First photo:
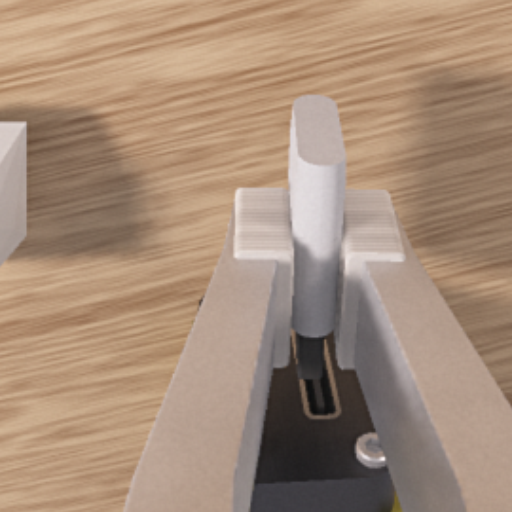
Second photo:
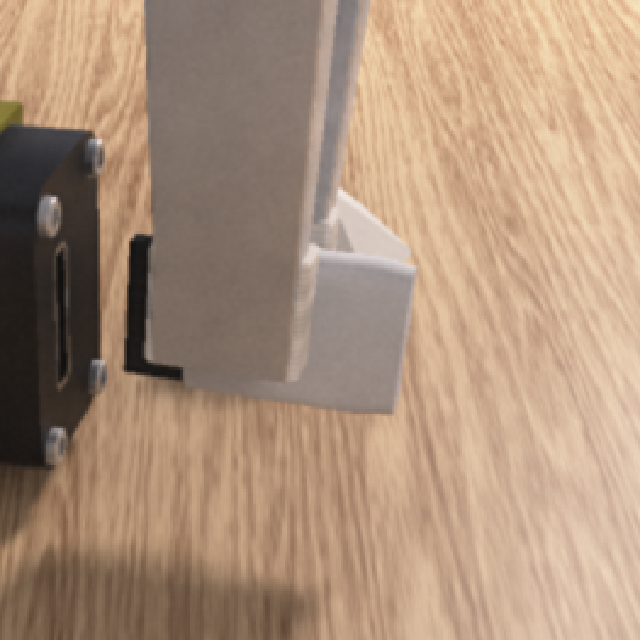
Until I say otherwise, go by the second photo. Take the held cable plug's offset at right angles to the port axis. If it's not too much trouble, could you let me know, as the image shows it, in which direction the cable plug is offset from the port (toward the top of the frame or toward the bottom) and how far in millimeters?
Toward the top of the frame, 4 mm
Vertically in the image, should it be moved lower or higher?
Lower
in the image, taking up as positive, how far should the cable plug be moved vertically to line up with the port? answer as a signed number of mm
-4 mm
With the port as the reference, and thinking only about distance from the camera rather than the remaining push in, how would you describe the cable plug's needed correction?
Closer to the camera
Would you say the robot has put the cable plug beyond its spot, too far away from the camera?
Yes
